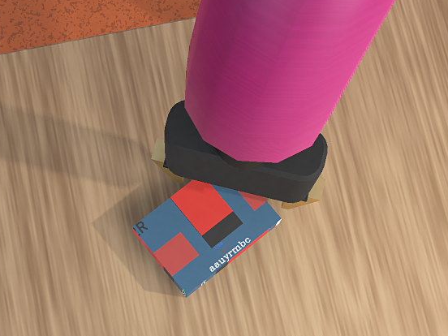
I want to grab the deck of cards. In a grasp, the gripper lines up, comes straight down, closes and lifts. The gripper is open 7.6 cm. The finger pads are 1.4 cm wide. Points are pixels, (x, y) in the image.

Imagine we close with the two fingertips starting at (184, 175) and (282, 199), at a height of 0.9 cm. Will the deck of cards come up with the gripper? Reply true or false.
false
